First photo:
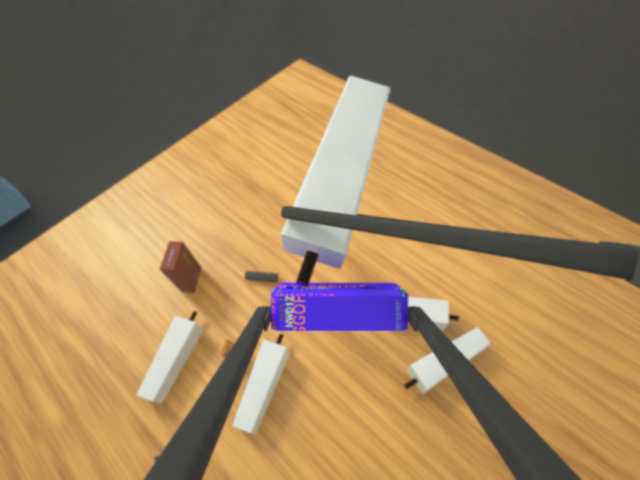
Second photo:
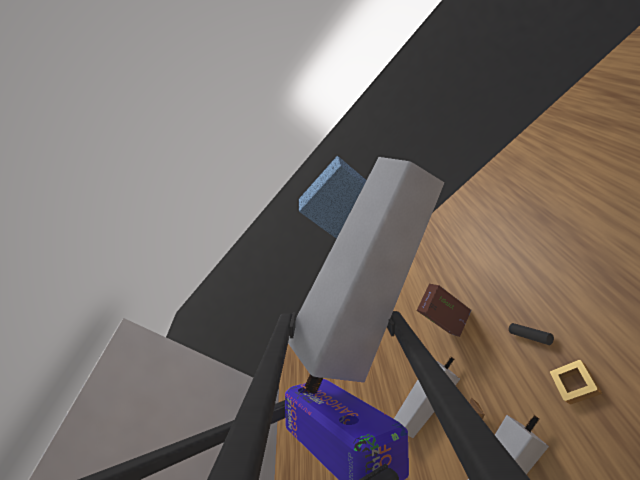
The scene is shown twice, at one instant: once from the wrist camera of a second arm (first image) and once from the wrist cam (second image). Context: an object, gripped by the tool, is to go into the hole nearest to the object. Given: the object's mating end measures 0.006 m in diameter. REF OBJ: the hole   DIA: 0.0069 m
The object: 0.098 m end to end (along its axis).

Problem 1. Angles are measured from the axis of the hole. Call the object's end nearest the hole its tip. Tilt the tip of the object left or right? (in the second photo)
Right

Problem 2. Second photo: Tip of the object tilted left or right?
Left

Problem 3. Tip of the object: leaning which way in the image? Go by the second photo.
Left

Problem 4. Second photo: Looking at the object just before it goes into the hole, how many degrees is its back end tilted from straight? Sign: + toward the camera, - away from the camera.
+8°

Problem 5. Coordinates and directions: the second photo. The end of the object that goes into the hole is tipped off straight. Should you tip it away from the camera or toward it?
toward

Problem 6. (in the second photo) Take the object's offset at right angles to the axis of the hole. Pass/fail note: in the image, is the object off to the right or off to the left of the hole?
Off to the right

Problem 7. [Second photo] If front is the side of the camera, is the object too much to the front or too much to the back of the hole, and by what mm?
Too much to the front, 2.8 mm.

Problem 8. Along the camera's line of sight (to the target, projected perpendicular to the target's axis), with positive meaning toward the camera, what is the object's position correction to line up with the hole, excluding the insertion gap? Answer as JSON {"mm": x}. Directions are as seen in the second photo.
{"mm": -2.8}

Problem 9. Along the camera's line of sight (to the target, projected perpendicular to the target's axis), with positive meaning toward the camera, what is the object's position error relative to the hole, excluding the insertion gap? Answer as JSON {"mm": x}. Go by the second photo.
{"mm": 2.8}
